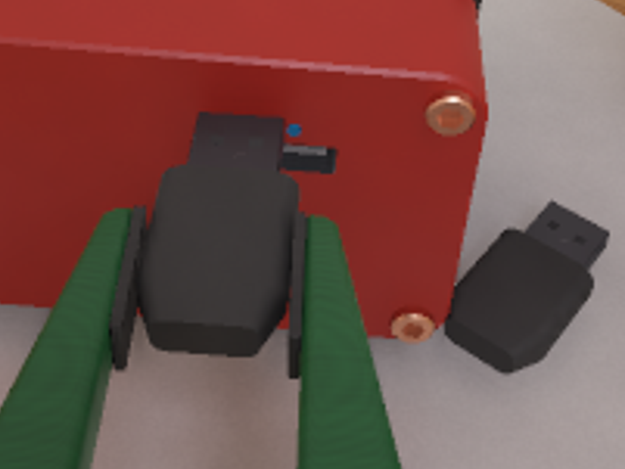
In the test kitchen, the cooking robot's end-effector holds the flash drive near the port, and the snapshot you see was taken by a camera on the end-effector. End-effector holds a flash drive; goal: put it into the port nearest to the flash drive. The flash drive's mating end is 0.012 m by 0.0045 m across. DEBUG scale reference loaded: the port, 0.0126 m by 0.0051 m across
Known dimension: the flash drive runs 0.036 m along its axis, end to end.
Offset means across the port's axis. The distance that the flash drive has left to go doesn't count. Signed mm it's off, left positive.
7.5 mm
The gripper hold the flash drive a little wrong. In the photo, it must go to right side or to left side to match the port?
Right side
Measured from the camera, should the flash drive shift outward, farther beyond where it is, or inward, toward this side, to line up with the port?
Outward
